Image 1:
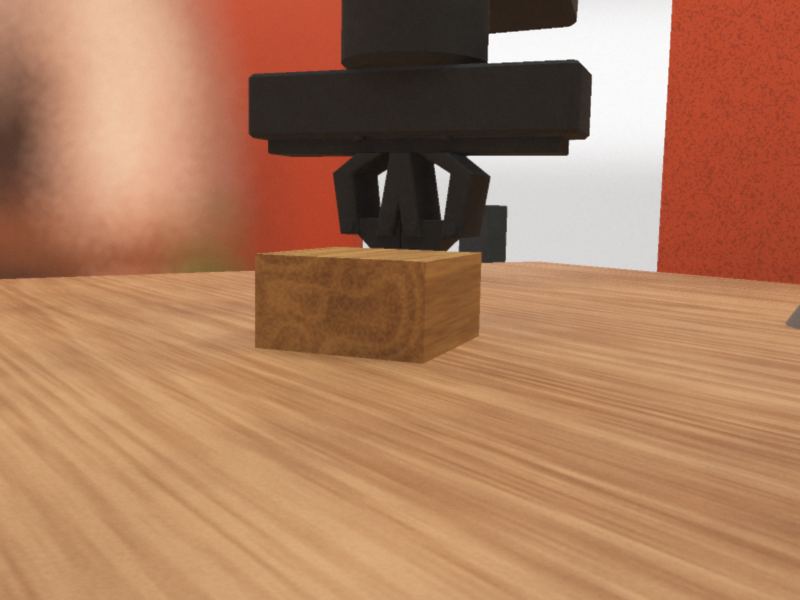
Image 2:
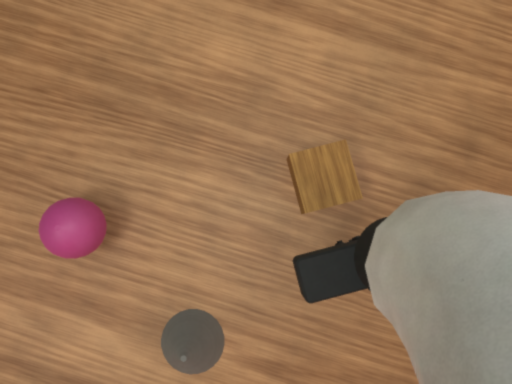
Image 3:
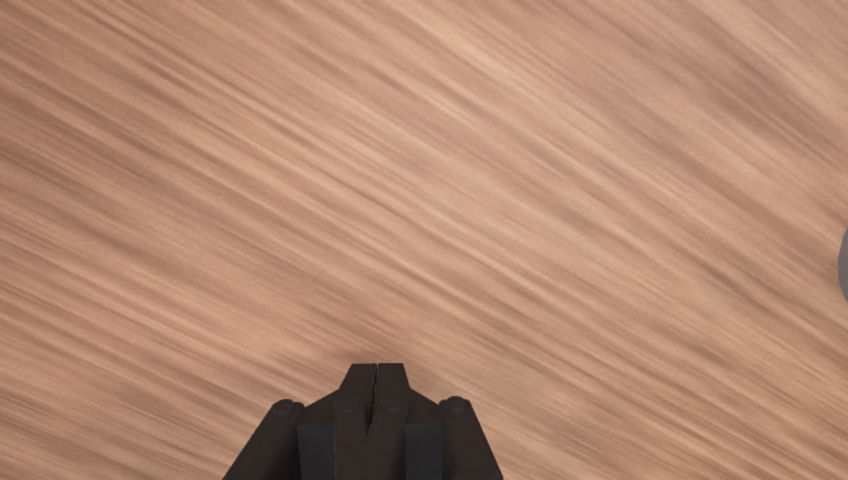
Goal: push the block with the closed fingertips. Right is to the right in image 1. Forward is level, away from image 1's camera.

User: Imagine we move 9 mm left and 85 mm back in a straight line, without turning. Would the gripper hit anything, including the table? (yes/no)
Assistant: yes
